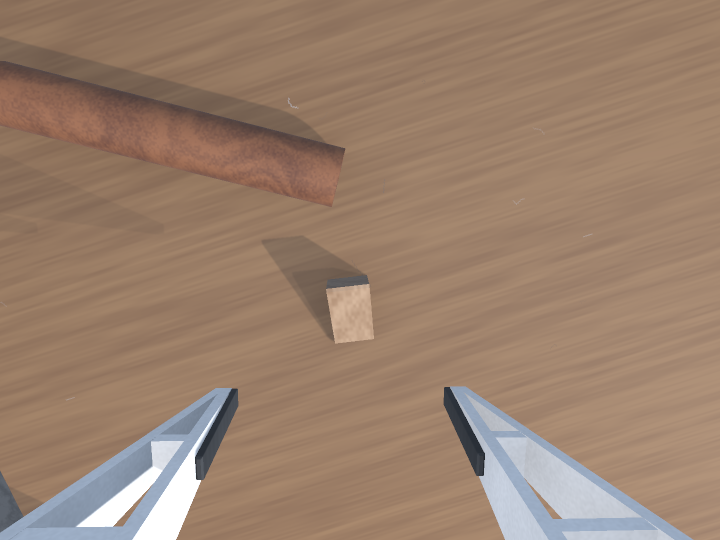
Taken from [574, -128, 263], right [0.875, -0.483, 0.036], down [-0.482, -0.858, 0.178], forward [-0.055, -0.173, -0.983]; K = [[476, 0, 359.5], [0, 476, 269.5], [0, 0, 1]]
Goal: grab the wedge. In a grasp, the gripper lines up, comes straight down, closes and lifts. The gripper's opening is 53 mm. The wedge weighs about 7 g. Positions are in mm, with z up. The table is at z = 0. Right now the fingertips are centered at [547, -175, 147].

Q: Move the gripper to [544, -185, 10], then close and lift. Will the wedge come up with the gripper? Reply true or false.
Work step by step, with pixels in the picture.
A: Open fingertips: [296, 302] and [394, 302]
Their height above the table: 10 mm
Way in: clear.
The fingers overlap it by 10 mm from their tips.
Width at the pads: 22 mm
Once gripped, the pads press on it about 5° from head-on.
Weight: about 7 g
Center of mass: [350, 304], 2 mm horizontally from the middle of where it's gripped
The pads can hold that.
Answer: true
